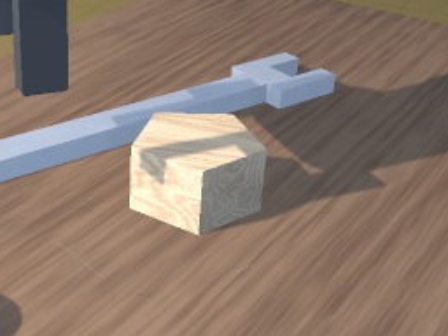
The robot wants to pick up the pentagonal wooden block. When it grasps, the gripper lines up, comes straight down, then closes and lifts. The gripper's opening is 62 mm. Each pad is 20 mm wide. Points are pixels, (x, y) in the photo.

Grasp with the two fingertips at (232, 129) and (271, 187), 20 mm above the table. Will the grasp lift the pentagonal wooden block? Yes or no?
Yes
